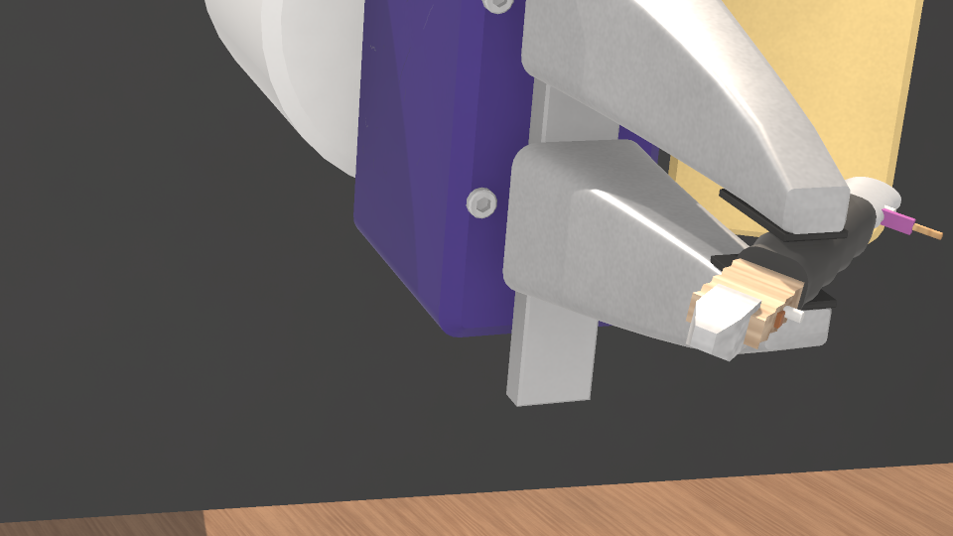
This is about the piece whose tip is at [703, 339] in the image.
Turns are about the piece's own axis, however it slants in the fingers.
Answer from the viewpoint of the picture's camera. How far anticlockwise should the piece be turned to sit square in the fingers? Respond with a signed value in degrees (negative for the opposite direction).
7
